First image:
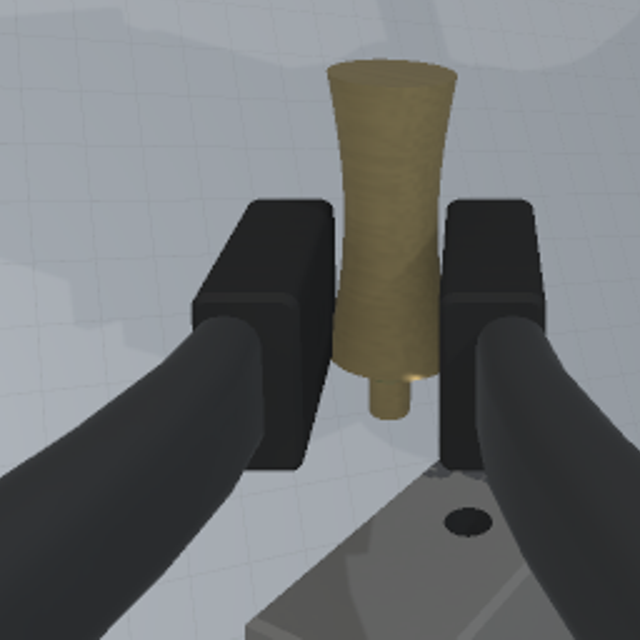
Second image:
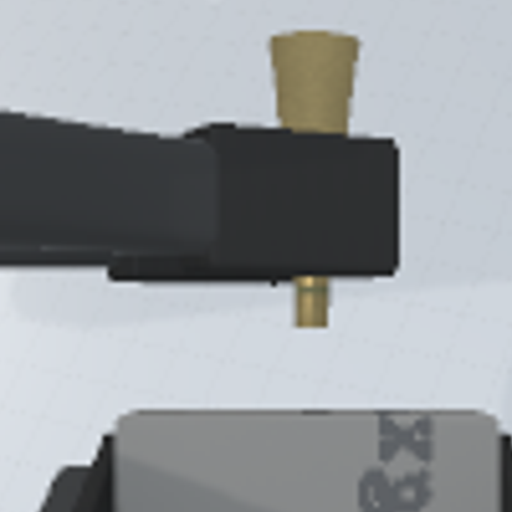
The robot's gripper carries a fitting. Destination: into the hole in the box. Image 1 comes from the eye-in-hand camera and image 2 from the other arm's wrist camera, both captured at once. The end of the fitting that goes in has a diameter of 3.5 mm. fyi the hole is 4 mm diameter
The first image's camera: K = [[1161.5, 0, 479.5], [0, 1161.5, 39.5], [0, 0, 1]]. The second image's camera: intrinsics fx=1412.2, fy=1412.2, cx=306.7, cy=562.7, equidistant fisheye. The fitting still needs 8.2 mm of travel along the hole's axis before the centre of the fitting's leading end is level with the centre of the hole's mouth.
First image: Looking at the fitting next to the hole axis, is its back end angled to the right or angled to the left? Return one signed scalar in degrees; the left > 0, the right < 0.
-1
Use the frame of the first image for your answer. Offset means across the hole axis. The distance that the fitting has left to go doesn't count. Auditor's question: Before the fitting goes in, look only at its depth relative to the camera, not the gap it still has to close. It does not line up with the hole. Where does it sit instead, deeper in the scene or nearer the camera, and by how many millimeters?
Deeper in the scene, 3.8 mm
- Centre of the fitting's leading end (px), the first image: [389, 410]
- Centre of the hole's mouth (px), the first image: [468, 521]
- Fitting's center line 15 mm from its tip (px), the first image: [390, 242]
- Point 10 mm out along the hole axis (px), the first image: [468, 411]
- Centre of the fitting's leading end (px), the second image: [311, 327]
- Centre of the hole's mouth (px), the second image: [316, 411]
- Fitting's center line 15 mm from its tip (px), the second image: [312, 180]
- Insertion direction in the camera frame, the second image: [0.00, 0.99, 0.15]
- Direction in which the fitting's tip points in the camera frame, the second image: [-0.01, 0.99, 0.17]
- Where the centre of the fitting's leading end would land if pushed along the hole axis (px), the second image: [311, 408]
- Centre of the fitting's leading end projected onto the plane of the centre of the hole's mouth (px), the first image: [391, 497]
